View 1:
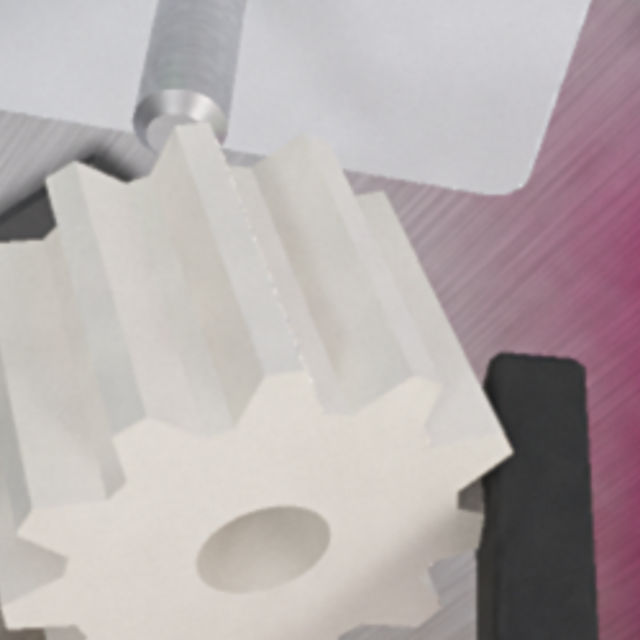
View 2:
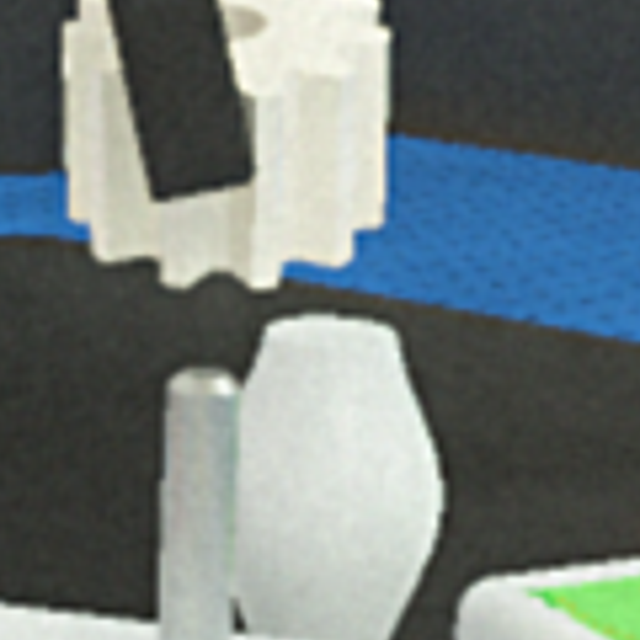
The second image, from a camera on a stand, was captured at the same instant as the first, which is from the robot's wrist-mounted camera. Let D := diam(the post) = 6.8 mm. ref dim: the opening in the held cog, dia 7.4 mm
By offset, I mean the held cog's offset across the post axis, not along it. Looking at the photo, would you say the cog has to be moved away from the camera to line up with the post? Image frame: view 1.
Yes
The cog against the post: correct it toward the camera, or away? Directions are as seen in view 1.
away
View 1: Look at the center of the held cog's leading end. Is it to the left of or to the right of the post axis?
Right
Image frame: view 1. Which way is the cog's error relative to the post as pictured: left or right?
Right
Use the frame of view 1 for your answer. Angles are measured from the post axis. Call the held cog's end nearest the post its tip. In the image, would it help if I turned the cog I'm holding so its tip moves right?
Yes
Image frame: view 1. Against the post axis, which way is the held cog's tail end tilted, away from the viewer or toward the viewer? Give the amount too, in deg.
3 degrees toward
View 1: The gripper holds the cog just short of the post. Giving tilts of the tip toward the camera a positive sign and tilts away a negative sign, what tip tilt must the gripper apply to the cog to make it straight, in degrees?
+3°
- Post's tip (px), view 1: (177, 137)
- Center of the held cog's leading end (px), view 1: (180, 296)
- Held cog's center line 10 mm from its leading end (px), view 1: (222, 425)
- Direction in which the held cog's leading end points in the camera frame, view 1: [-0.20, -0.58, 0.79]
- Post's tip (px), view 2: (205, 373)
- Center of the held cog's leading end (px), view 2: (225, 205)
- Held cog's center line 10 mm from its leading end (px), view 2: (226, 107)
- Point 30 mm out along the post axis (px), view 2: (218, 46)
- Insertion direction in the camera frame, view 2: [-0.04, 1.00, 0.09]
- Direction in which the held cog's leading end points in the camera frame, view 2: [-0.01, 0.90, 0.43]
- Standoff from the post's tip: 1.59 cm
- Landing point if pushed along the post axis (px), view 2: (219, 379)
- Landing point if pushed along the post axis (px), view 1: (208, 123)
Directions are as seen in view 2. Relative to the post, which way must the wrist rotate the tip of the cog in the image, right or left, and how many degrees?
Left, 2 degrees
